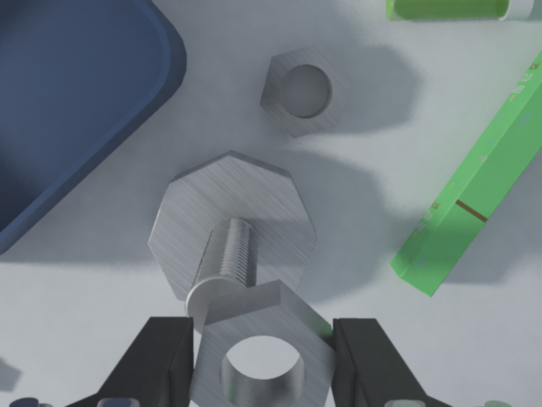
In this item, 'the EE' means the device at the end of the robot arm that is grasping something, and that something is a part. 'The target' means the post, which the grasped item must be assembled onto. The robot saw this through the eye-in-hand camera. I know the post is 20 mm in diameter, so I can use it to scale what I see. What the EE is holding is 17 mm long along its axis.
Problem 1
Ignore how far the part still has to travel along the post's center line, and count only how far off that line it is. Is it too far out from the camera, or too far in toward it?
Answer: Too far out from the camera, 4 mm.
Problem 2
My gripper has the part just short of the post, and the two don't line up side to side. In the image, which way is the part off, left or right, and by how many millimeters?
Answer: Right, 13 mm
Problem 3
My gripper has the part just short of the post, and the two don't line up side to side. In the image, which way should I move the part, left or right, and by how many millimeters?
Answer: Left, 13 mm
